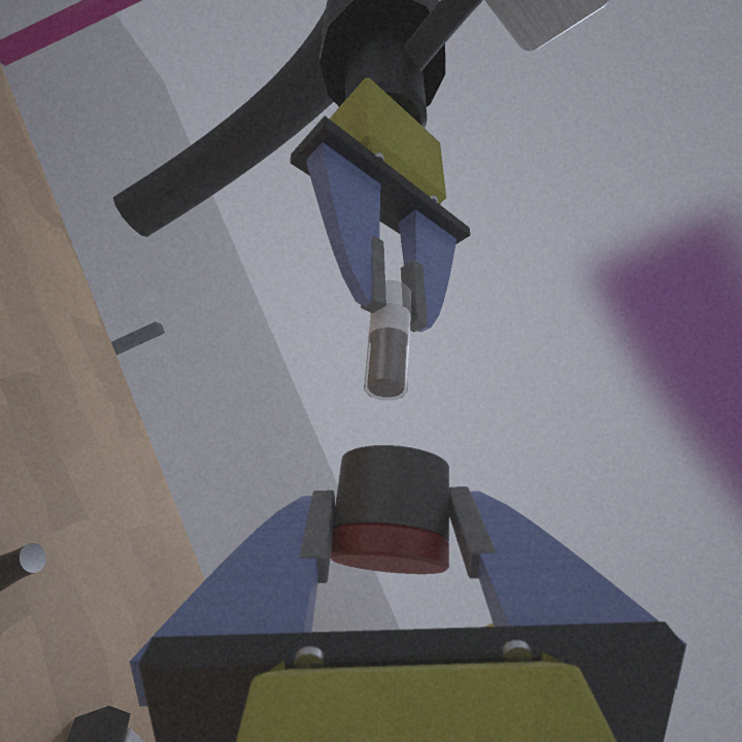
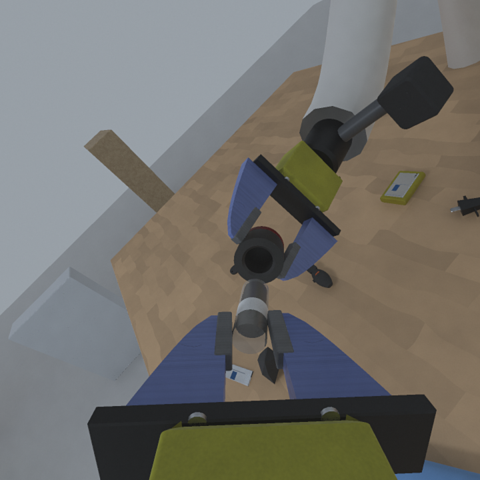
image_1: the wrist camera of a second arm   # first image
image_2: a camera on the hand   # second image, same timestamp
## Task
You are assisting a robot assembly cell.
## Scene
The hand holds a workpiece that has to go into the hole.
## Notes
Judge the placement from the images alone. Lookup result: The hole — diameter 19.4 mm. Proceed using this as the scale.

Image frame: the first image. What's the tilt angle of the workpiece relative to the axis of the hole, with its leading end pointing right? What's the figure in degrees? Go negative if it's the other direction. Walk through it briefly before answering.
Leading end at (385, 391)
30 mm back along its center line: (389, 323)
If it were straight, that would be at (391, 324)
The difference has a component of 1.6 px left
At about 2.55 px/mm, that's 1.6 / 2.55 = 0.6 mm
Its back end leans asin(0.6 / 30) = 1° that way, so its leading end points right
Answer: 1
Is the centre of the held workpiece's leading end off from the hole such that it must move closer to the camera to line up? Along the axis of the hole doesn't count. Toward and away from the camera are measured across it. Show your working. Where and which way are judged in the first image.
The first image: leading end at (385, 391), hole at (394, 465)
The second image: leading end at (255, 290), hole at (258, 261)
Let g be the gap along the axis, d the offset away from the first image's camera, and s the offset to the right in the first image
s ≈ -5.0 mm
In the first image it looks 25.4 mm out along the axis: 0.95 g - 0.33 d - 0.01 s = 25.4
In the second image it looks 16.7 mm out along the axis: 0.4 g + 0.79 d - 0.47 s = 16.7
Solving: g = 28.1 mm, d = 4.0 mm
Answer: yes
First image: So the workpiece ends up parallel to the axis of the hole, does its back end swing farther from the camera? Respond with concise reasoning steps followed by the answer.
Leading end at (385, 391)
30 mm back along its center line: (389, 323)
If it were straight, that would be at (391, 324)
The difference has a component of 1.5 px closer to the camera
At about 1.56 px/mm, that's 1.5 / 1.56 = 1.0 mm
Its back end leans asin(1.0 / 30) = 2° that way, so its leading end points farther from the camera
Answer: yes
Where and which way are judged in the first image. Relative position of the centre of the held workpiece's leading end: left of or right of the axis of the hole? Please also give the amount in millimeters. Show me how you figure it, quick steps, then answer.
Leading end at (385, 391), hole at (394, 465)
Gap along the axis ≈ 28.2 mm
Pushed straight in, it lands at (378, 468)
Its miss has a component of 15.7 px left
Scale that way ≈ 3.13 px/mm
Offset = 15.7 / 3.13 = 5.0 mm
Answer: 5.0 mm left
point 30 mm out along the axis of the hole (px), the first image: (400, 383)
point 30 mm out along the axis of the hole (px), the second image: (253, 281)
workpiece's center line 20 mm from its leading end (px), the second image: (253, 308)
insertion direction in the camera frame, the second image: [0.15, -0.32, 0.94]
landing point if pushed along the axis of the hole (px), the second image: (259, 270)
